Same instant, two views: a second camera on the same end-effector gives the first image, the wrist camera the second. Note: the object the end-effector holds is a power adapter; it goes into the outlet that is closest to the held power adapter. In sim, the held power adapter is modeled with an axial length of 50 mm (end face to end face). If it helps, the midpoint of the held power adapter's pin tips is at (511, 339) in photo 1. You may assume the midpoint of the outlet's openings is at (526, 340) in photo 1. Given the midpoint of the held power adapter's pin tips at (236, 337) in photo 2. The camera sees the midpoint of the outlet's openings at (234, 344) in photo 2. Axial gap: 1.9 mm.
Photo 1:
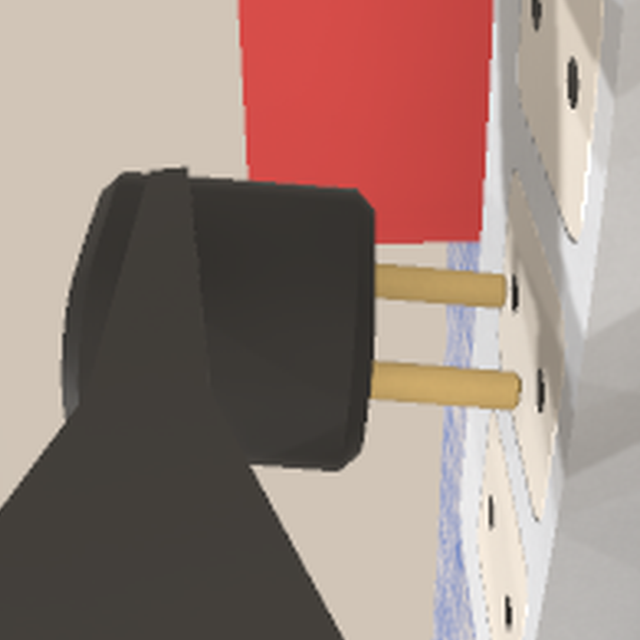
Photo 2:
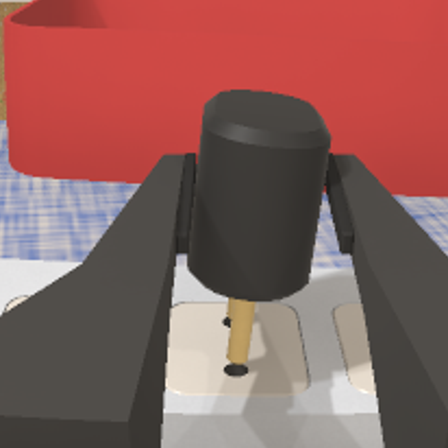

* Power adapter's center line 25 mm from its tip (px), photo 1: (300, 321)
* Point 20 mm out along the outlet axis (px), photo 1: (359, 344)
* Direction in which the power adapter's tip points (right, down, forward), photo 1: [0.99, 0.08, -0.07]
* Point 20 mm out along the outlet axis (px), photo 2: (238, 262)
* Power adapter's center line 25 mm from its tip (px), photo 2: (251, 229)
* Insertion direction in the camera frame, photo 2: [-0.03, 0.96, 0.29]
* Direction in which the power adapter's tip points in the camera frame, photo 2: [-0.12, 0.97, 0.23]
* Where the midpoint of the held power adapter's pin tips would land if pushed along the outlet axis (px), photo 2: (236, 345)
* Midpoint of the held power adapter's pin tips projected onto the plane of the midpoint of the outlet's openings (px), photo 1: (527, 338)
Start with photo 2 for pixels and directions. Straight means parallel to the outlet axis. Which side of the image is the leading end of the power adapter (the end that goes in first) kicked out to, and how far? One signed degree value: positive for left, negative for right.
5°
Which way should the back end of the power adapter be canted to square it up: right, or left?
It should be canted left.
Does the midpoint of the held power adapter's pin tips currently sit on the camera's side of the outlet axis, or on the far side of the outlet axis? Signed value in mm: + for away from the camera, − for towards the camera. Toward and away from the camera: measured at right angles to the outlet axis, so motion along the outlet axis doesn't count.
0
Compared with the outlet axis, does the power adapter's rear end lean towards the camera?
No
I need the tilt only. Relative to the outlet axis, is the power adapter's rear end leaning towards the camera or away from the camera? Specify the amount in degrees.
4° away
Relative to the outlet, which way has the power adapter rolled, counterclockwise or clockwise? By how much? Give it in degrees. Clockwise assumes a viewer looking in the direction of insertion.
1° clockwise
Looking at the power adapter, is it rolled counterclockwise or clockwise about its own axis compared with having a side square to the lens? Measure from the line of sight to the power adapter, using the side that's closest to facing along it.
Counterclockwise
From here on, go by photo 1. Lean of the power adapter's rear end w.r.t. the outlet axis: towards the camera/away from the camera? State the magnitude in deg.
0°
